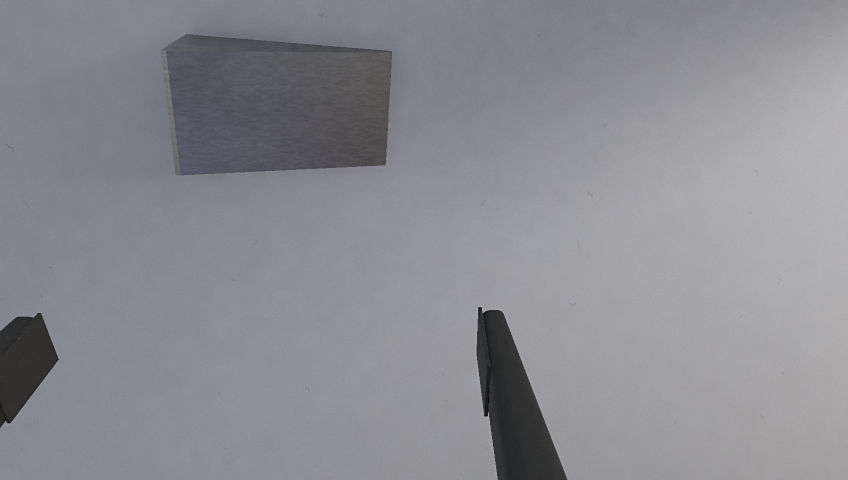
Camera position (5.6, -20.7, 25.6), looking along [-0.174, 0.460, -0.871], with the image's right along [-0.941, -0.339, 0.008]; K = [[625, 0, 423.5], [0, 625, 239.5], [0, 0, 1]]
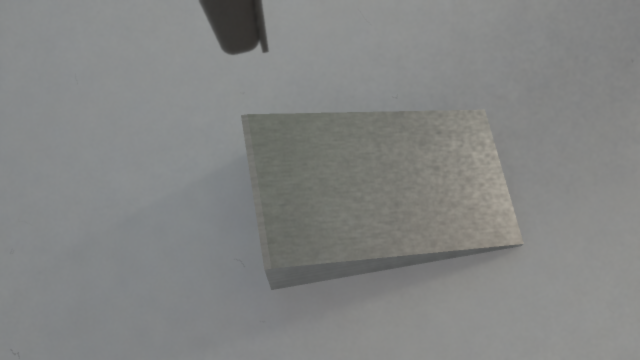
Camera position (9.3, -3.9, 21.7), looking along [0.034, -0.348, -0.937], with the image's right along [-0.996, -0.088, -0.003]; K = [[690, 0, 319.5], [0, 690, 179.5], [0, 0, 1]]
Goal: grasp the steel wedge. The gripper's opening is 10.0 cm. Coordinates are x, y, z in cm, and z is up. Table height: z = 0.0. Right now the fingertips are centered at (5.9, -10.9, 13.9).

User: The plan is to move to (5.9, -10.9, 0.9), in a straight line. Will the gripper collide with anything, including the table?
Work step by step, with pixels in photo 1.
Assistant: Path of the gripper's tip: (264, 333) to (331, 139)
Height above the table: 13.9 cm to 0.9 cm
After 11.2 cm, a finger hits the steel wedge at (183, 147).
Answer: Yes.

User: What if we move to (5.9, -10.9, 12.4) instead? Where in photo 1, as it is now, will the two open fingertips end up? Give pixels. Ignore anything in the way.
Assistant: (82, 298) and (472, 292)

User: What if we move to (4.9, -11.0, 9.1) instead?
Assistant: (168, 243) and (497, 238)

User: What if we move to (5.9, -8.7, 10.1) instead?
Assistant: (111, 309) and (440, 304)

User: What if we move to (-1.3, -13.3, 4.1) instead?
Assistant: (393, 174) and (660, 170)

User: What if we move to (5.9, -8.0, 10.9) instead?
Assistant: (97, 344) and (432, 340)

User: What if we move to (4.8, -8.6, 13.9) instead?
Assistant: (92, 415) and (485, 410)
